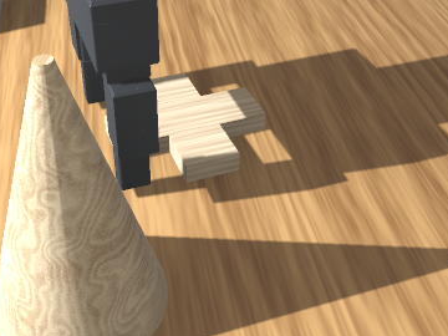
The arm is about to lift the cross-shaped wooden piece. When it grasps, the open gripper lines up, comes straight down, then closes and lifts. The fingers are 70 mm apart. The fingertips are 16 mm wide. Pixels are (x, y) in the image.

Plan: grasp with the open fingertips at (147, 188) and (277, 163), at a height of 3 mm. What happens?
It's held firmly, and lifts cleanly.
